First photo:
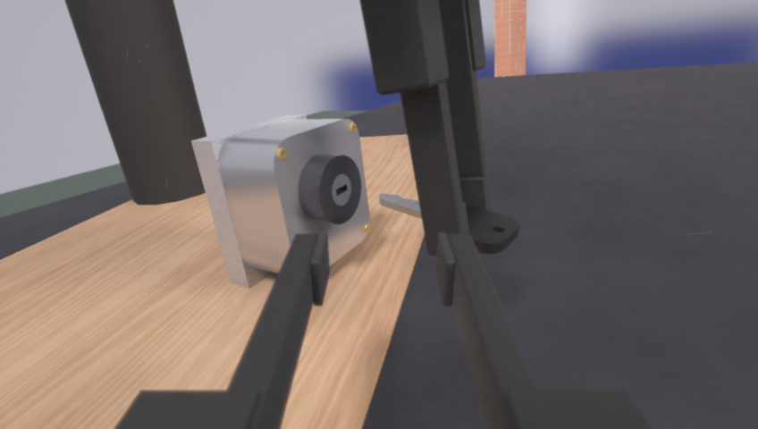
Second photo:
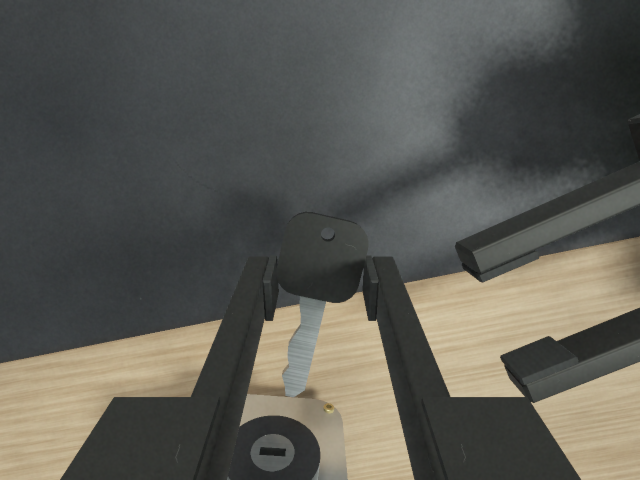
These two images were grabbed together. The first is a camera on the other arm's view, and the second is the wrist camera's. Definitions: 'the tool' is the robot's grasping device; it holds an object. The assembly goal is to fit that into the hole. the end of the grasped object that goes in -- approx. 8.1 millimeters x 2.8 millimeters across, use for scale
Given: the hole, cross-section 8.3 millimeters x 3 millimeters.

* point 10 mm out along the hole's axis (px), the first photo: (360, 191)
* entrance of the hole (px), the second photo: (272, 451)
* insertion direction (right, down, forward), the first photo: [-0.85, -0.10, 0.51]
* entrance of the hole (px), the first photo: (341, 190)
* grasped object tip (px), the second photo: (289, 393)
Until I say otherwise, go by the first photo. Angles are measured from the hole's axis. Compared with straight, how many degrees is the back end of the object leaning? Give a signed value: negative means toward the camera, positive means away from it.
-4°
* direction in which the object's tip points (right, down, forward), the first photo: [-0.79, -0.27, 0.56]
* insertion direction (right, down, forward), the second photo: [-0.10, 0.95, 0.29]
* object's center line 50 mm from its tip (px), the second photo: (327, 236)
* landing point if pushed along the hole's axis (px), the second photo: (284, 452)
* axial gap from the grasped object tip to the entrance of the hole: 23 mm
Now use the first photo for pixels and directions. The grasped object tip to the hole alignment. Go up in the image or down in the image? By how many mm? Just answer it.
up, 1 mm
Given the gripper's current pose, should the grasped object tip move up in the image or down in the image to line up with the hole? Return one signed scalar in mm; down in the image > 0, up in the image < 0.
-1
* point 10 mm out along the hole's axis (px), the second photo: (274, 426)
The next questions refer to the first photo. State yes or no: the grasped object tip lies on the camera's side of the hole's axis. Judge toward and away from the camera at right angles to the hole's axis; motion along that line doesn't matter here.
yes
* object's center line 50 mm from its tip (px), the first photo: (495, 233)
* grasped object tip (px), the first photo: (381, 197)
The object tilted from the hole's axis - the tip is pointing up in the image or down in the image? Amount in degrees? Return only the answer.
up, 10°
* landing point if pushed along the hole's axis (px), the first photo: (336, 192)
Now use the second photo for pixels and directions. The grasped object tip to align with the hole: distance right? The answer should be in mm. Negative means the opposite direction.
-4
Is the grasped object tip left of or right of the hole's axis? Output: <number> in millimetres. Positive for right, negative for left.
4
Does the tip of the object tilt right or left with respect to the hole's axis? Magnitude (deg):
left, 8°
